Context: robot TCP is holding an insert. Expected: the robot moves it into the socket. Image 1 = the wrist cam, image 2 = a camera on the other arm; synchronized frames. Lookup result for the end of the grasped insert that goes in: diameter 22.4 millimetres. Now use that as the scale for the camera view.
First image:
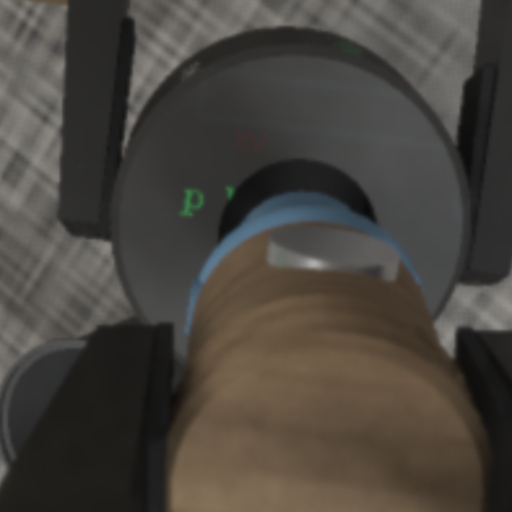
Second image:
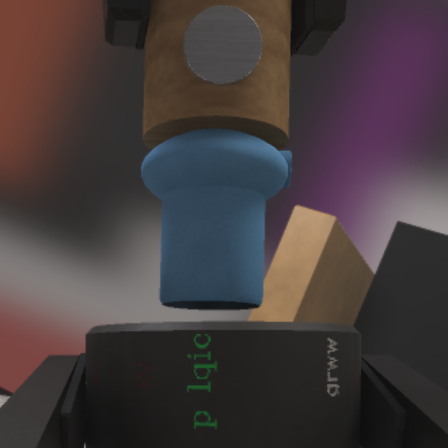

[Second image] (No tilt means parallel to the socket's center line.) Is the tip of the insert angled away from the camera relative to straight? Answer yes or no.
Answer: no
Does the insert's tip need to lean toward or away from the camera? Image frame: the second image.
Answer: It needs to lean away from the camera.
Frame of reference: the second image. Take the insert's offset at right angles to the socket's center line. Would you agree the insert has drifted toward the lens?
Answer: No
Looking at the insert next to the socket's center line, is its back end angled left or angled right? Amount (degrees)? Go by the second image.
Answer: Right, 1°
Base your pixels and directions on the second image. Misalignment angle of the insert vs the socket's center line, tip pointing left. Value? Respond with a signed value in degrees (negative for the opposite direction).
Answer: +1
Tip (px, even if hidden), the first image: (301, 260)
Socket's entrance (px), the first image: (297, 238)
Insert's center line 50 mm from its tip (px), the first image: (313, 375)
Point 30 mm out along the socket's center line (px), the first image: (310, 292)
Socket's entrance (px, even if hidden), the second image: (214, 327)
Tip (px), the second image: (210, 305)
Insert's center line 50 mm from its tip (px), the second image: (216, 77)
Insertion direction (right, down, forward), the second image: [0.00, 1.00, 0.01]
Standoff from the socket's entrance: 5 mm
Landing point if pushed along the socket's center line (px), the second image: (210, 328)
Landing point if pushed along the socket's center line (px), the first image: (299, 252)
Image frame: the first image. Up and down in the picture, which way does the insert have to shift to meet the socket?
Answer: Up
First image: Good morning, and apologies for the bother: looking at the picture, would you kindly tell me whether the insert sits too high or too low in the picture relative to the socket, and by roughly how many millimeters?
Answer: Too low, by 2 mm
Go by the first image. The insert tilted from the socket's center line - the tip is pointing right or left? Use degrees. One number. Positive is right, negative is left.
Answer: +2
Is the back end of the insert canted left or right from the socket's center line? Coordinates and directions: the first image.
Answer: Left
